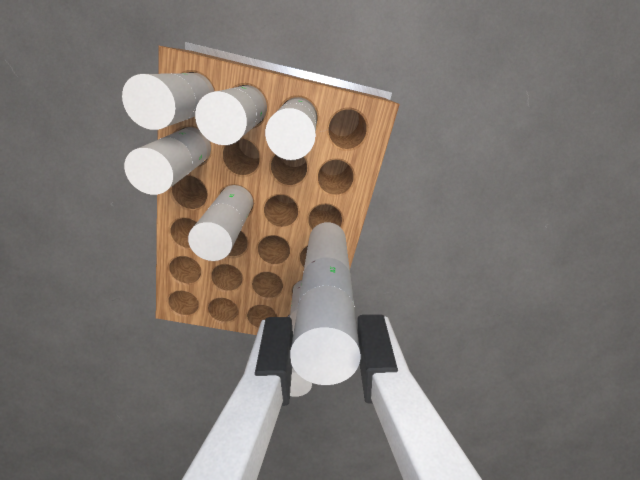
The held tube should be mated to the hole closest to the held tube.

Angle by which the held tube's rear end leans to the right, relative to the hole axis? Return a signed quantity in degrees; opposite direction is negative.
-1.3

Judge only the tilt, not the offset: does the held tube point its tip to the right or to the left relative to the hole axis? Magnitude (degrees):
right, 1.3°

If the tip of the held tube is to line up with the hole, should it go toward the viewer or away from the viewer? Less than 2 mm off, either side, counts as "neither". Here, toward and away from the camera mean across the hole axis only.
neither

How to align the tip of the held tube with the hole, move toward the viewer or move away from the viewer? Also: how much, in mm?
away, 0.3 mm

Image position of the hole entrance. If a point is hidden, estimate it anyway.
[325, 220]

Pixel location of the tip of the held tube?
[327, 239]

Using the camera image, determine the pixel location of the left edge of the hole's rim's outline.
[308, 221]

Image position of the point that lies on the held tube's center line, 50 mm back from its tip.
[326, 275]

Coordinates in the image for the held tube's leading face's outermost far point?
[328, 254]

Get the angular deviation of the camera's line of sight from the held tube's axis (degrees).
20.3°

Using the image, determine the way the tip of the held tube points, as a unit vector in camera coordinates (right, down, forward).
[0.03, -0.35, 0.94]

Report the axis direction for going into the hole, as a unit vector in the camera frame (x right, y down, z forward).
[0.00, -0.44, 0.90]

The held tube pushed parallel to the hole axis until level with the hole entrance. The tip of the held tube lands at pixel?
[326, 220]

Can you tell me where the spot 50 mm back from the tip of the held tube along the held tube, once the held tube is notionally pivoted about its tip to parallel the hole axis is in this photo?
[329, 284]

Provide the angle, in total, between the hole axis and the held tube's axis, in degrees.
6.1°
